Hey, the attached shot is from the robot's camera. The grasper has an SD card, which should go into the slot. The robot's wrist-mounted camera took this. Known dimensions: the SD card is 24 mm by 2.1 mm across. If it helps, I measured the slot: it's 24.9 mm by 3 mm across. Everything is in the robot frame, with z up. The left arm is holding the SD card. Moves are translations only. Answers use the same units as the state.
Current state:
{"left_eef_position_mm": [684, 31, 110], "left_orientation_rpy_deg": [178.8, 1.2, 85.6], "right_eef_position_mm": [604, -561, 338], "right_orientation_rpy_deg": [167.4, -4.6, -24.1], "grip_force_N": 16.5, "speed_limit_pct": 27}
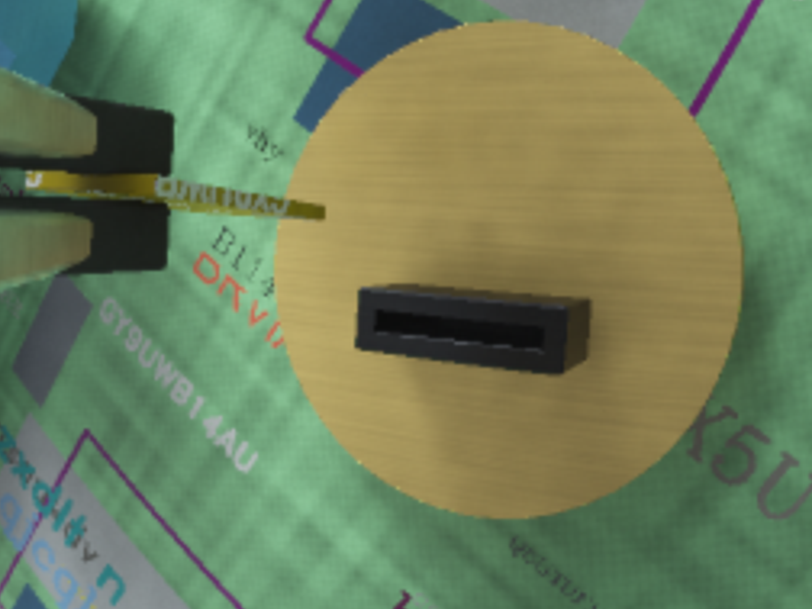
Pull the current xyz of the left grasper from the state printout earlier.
[684, 31, 110]
